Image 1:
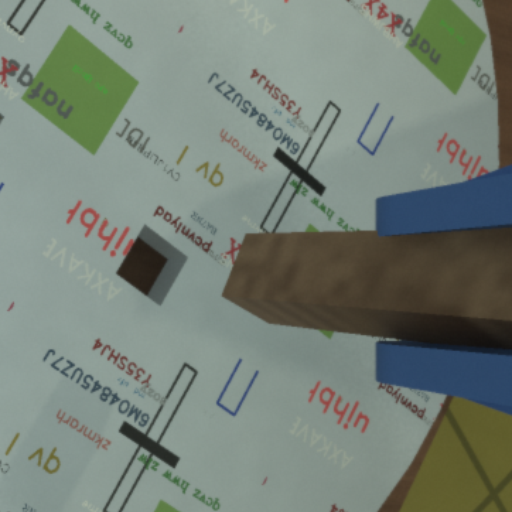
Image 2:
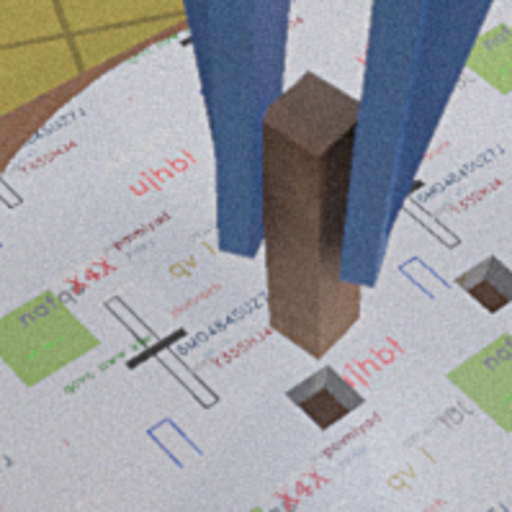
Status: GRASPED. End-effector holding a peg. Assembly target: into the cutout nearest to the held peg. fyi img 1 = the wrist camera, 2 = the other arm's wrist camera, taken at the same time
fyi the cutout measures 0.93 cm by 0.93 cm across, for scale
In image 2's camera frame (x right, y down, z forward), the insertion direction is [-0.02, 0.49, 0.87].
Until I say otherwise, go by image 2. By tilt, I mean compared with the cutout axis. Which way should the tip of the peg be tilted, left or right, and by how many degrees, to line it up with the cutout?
Left, 4.6 degrees
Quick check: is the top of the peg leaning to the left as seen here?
Yes.
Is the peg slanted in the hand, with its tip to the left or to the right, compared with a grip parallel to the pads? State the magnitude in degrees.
2.9° right
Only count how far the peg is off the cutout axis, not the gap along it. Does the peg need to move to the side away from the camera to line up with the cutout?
Yes
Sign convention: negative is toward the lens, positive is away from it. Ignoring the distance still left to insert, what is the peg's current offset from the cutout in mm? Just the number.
-3.2
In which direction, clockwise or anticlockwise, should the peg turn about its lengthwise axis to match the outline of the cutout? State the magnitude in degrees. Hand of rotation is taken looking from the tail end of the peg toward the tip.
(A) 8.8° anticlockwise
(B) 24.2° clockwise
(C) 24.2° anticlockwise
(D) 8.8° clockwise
D
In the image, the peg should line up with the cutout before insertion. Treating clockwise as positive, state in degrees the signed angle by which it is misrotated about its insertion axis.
-8.8°
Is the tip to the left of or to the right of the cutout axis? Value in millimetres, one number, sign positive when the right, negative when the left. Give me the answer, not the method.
-3.2
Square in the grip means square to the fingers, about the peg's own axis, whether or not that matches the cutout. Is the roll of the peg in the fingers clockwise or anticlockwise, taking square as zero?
Clockwise
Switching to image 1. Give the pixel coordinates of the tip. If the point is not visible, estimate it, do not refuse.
(257, 278)
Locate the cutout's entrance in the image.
(152, 265)
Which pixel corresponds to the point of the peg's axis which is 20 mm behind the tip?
(387, 285)
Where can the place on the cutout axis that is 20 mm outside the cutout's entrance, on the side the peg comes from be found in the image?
(228, 258)
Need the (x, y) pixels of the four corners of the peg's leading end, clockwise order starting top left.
(245, 233), (292, 262), (268, 323), (221, 296)
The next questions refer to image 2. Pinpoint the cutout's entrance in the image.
(325, 397)
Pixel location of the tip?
(314, 323)
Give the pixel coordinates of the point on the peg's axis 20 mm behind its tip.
(314, 232)
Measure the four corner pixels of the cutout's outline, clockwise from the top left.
(283, 393), (328, 363), (367, 401), (323, 431)
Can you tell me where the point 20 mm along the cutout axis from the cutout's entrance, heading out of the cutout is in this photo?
(339, 314)
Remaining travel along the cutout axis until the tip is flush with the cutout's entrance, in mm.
21.2 mm
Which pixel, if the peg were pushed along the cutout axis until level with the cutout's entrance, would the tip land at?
(302, 410)
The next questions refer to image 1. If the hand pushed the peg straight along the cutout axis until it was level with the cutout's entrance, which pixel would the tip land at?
(172, 282)
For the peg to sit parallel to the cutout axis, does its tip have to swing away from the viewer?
Yes
